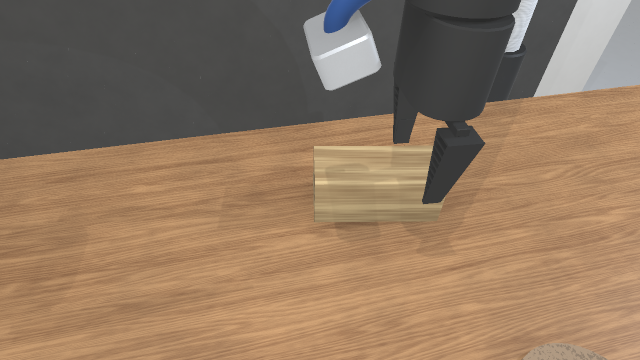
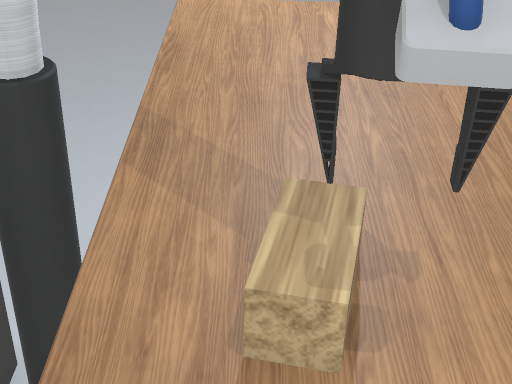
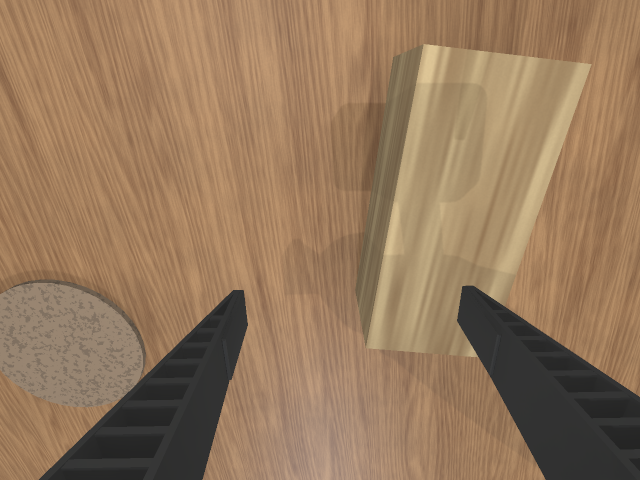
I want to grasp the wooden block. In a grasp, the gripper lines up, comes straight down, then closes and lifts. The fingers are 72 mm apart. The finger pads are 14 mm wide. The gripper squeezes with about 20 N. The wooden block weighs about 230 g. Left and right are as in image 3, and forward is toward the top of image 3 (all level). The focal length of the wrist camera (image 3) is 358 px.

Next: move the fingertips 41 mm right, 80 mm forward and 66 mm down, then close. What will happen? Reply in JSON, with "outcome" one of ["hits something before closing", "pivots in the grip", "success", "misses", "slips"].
{"outcome": "hits something before closing"}

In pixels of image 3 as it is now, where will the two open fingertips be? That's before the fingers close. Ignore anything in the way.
(357, 59) and (528, 55)

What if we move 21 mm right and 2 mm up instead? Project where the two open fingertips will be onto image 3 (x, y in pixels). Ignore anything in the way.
(308, 310) and (524, 306)

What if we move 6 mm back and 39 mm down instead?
(263, 269) and (425, 266)

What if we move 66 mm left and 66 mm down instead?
(140, 234) and (282, 231)

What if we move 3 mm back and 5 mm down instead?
(249, 307) and (452, 303)

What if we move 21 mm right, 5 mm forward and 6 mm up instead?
(306, 305) and (533, 300)

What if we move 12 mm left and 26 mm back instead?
(218, 367) and (415, 364)

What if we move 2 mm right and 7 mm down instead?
(254, 296) and (456, 292)
